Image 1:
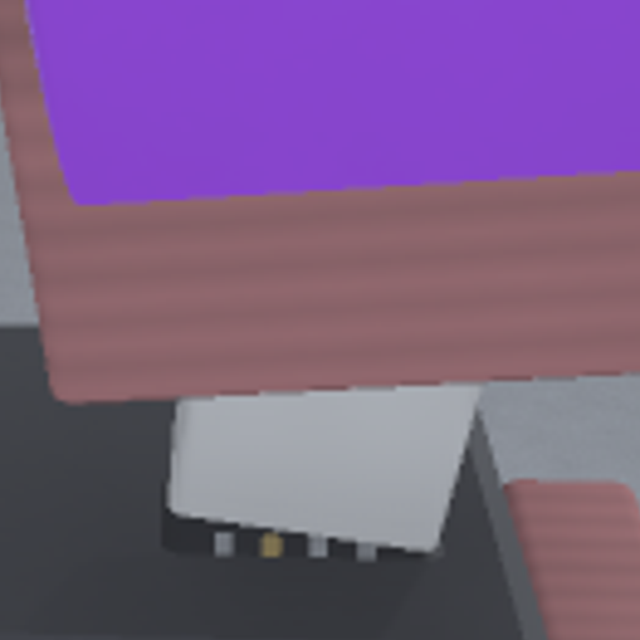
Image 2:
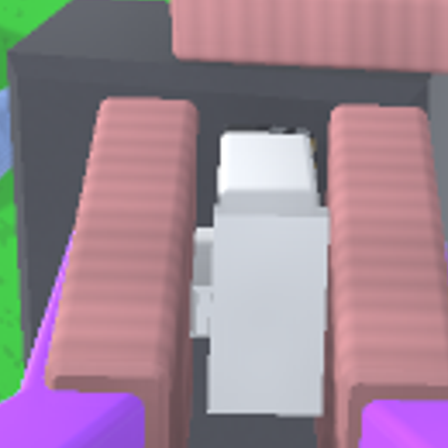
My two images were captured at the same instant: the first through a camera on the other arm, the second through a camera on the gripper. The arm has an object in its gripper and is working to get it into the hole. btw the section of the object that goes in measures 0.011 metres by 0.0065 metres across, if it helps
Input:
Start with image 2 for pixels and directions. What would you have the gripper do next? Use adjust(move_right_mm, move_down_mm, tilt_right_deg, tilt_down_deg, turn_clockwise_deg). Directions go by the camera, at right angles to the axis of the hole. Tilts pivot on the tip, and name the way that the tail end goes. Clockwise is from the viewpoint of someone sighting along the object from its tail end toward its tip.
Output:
adjust(0.1, 0.1, -17, 6, -2)
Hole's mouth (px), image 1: [298, 517]
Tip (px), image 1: [302, 483]
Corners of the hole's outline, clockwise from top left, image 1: [160, 477], [427, 484], [445, 561], [161, 553]
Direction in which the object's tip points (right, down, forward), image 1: [-0.14, 0.80, 0.58]
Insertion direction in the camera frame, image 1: [-0.03, 0.95, 0.32]
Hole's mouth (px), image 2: [270, 198]
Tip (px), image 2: [263, 206]
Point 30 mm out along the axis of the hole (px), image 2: [130, 408]
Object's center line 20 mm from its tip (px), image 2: [267, 306]
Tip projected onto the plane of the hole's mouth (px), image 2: [268, 197]
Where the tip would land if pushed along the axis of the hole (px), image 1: [300, 516]

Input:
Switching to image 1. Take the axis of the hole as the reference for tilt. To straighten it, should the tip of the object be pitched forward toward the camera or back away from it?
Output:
The tip should be pitched forward toward the camera.
